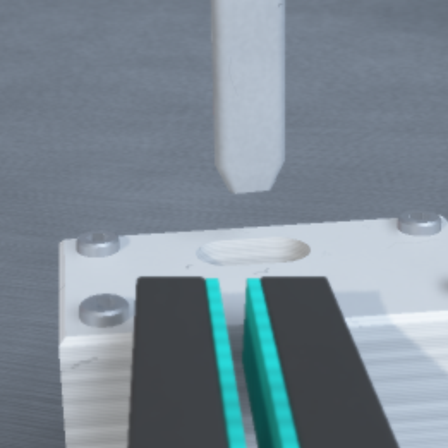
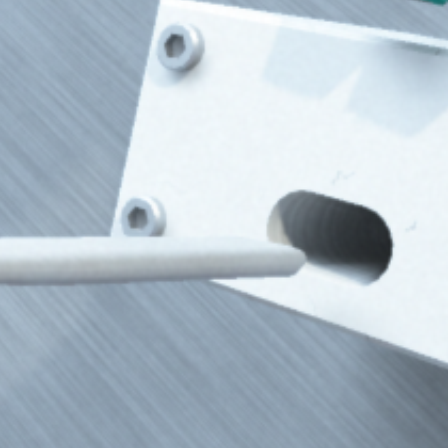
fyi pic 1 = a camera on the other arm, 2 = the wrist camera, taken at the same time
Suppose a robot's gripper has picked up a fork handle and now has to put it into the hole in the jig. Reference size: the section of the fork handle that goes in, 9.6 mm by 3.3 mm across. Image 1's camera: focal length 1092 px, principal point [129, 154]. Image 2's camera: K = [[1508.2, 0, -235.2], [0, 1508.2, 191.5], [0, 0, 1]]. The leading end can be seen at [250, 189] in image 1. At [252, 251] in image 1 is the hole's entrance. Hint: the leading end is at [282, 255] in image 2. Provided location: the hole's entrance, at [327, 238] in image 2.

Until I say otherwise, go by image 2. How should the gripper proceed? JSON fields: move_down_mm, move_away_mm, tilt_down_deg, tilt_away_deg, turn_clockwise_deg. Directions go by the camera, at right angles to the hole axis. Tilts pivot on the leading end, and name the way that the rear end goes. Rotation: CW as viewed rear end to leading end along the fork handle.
{"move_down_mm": -1.8, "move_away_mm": -0.6, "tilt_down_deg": 0, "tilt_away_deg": 0, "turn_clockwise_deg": 6}
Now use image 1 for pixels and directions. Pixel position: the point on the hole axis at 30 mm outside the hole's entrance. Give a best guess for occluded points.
[250, 32]
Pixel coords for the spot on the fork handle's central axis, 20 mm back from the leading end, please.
[248, 43]
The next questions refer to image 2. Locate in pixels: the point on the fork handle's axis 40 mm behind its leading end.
[37, 261]
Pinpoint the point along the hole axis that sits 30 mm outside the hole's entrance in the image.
[162, 240]
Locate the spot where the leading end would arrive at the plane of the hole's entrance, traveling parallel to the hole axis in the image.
[323, 254]
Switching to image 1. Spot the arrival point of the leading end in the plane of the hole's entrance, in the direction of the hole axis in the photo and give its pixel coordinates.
[251, 245]
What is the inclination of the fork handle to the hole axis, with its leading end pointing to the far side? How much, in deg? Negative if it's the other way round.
0
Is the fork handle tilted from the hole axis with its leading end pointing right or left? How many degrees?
0°
